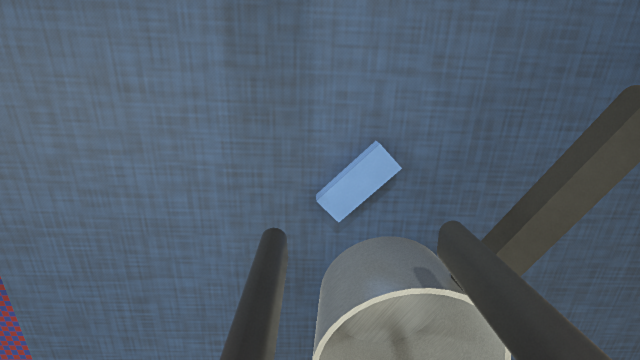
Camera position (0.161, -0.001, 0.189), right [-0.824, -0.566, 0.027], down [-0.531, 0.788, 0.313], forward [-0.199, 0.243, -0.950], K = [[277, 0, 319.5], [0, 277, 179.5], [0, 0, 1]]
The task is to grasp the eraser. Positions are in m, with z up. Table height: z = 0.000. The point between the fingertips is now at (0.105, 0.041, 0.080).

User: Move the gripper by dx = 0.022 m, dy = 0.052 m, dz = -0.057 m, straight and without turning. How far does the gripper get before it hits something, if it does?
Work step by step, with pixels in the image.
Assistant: Path of the gripper's tip: (363, 244) to (276, 239)
Height above the table: 0.080 m to 0.023 m
Nothing is in the way.
Answer: All the way

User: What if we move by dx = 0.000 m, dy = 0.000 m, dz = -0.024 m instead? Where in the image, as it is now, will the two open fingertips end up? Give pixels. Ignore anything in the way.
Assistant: (292, 223) and (419, 218)

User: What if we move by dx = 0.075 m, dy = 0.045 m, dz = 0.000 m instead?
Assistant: (85, 240) and (242, 234)
